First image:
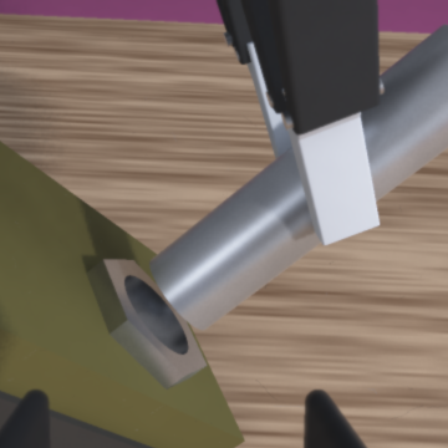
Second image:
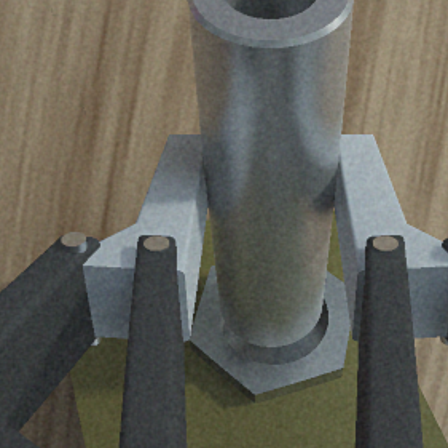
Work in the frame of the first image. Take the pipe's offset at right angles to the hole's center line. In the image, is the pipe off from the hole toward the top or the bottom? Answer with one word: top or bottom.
top

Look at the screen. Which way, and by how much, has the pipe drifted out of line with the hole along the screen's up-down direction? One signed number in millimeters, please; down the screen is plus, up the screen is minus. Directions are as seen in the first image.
-1 mm
